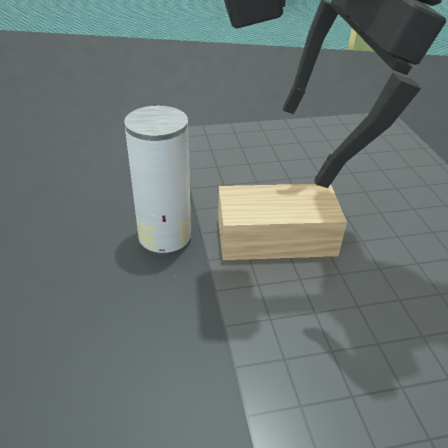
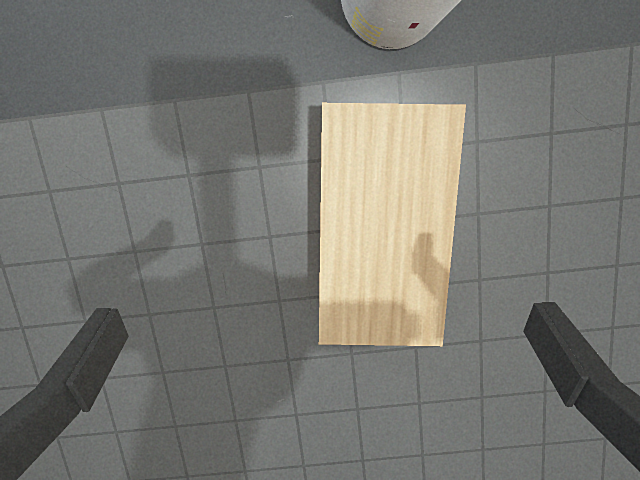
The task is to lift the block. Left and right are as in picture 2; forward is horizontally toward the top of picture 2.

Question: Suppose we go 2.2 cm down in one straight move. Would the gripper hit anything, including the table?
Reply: No.
